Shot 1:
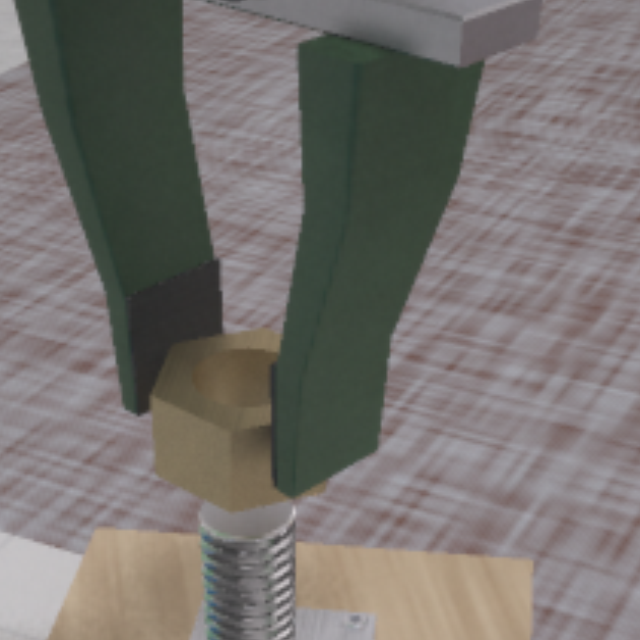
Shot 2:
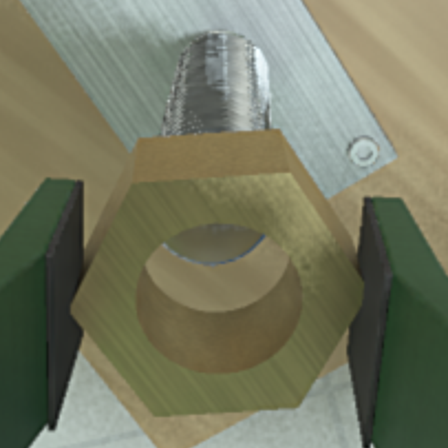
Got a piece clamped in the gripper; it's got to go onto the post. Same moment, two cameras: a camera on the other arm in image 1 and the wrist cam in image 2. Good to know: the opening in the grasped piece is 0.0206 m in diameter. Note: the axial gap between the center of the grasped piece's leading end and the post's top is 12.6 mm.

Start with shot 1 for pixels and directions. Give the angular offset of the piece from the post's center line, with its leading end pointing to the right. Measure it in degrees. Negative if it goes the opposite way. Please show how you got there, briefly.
Leading end at x=247, y=457
10 mm back along its center line: x=248, y=411
If it were straight, that would be at x=246, y=410
The difference has a component of 1.7 px to the right
At about 5.39 px/mm, that's 1.7 / 5.39 = 0.3 mm
Its rear end leans asin(0.3 / 10) = 2° that way, so its leading end points to the left
=> -2
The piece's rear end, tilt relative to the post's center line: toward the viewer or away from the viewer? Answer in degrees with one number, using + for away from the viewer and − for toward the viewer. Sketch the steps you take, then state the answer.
If it were straight, the piece would be seen about 59° from end-on
It's seen about 57° from end-on
Its rear end leans 59 - 57 = 2° toward the viewer, so its leading end points away from the viewer
=> -2
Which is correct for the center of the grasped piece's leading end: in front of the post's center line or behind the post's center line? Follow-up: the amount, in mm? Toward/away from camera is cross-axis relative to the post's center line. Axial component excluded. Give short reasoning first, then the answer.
Shot 1: leading end at x=247, y=457, post at x=246, y=510
Shot 2: leading end at x=216, y=244, post at x=209, y=206
Let g be the gap along the axis, d the offset away from shot 1's camera, and s the offset to the right in shot 1
s ≈ 0.6 mm
In shot 1 it looks 9.8 mm out along the axis: 0.84 g + 0.55 d = 9.8
In shot 2 it looks 5.1 mm out along the axis: 0.37 g - 0.61 d - 0.71 s = 5.1
Solving: g = 12.6 mm, d = -1.4 mm
=> in front, 1.4 mm
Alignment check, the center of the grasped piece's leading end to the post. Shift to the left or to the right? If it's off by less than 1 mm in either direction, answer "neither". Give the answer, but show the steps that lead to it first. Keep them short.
Leading end at x=247, y=457, post at x=246, y=510
Gap along the axis ≈ 12.6 mm
Pushed straight on, it lands at x=249, y=514
Its miss has a component of 2.9 px to the right
Scale that way ≈ 5.06 px/mm
Offset = 2.9 / 5.06 = 0.6 mm
=> neither
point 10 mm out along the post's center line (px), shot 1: x=245, y=465
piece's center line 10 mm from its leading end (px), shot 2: x=217, y=276
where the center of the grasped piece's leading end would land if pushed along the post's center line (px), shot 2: x=218, y=210
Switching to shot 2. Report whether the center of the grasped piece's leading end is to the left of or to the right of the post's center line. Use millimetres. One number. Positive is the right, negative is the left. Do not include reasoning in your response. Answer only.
1.4
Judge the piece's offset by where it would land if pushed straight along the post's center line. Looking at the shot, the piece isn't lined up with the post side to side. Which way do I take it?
Left
